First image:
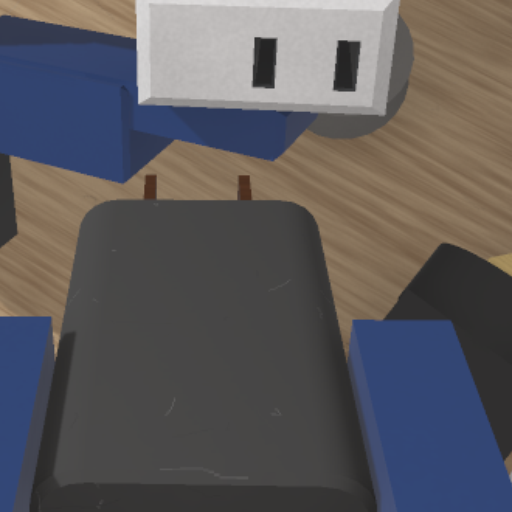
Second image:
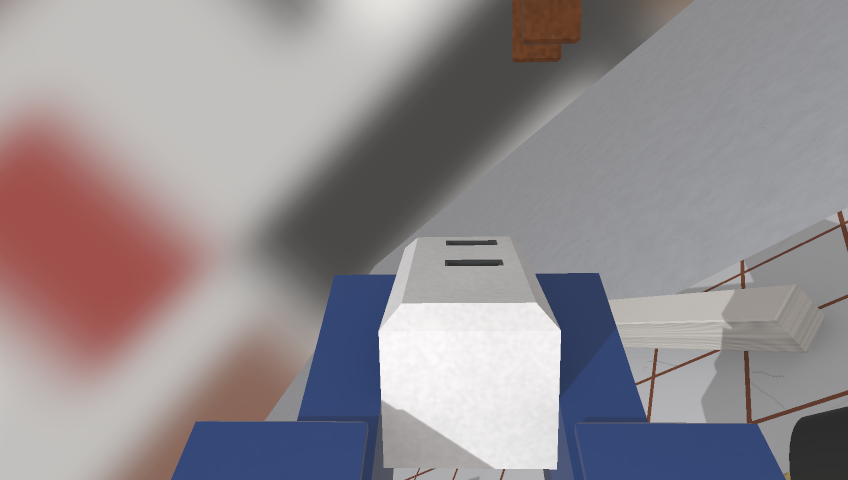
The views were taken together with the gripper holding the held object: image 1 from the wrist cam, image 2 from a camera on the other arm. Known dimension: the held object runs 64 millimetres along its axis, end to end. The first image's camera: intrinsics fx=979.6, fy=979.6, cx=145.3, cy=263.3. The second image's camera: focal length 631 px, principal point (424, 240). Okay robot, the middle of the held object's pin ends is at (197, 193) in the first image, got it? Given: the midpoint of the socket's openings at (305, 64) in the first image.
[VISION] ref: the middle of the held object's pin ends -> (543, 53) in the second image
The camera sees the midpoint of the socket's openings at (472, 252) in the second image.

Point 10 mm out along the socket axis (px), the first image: (304, 90)
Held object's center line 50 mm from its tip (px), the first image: (199, 447)
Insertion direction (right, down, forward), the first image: [0.14, -0.55, 0.83]
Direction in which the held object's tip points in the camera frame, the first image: [0.04, -0.55, 0.84]
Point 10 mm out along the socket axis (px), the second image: (472, 187)
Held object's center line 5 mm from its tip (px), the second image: (543, 11)
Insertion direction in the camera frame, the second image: [0.02, 0.98, 0.22]
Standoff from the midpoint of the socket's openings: 28.2 mm
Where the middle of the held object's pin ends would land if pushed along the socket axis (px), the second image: (538, 277)
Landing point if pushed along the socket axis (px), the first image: (214, 109)

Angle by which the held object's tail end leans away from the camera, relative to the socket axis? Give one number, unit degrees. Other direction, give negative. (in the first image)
0

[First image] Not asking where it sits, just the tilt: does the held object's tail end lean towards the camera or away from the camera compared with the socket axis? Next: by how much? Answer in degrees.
0 degrees

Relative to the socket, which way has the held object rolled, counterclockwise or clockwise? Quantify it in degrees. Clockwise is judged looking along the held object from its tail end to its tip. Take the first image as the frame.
0 degrees

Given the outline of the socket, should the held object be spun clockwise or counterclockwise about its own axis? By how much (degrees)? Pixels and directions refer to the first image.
0 degrees

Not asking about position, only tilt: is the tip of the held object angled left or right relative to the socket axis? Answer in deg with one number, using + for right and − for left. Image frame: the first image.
-6

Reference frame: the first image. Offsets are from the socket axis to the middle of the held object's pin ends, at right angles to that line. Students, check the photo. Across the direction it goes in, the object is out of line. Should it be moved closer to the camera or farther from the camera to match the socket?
Closer

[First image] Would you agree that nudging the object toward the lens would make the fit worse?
No

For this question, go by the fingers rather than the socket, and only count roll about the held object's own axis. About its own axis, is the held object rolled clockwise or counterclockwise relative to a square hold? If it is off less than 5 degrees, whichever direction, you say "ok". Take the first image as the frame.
ok
